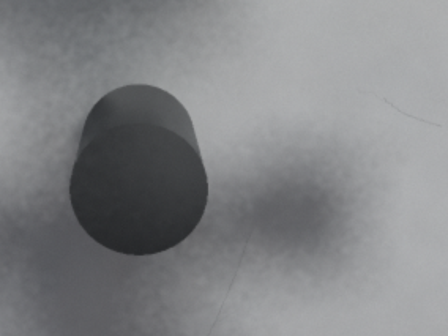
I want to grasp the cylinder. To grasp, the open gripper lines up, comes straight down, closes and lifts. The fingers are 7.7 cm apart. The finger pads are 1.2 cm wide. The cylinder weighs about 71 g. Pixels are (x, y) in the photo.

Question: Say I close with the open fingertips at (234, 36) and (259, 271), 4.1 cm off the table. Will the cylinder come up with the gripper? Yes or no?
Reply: No
